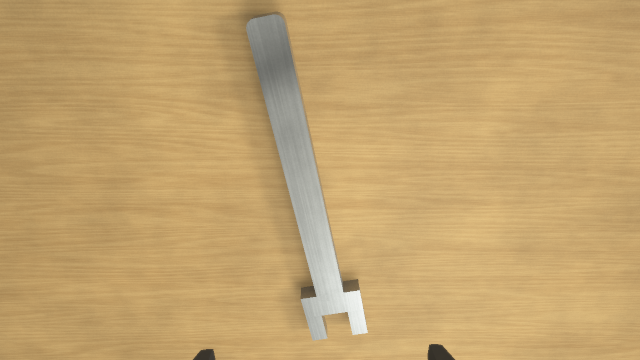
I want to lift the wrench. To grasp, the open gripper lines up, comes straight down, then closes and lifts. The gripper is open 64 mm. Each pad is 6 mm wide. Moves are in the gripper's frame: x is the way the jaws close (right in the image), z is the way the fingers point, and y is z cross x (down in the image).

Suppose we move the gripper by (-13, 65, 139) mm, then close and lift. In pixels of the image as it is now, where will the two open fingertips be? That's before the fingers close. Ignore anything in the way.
(253, 241) and (347, 239)

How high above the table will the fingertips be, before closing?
6 mm

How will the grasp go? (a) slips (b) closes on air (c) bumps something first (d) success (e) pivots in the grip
d

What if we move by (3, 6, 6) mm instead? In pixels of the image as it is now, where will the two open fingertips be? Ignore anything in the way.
(231, 350) and (431, 345)

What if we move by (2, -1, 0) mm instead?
(220, 352) and (435, 347)

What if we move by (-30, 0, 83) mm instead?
(188, 205) and (321, 202)
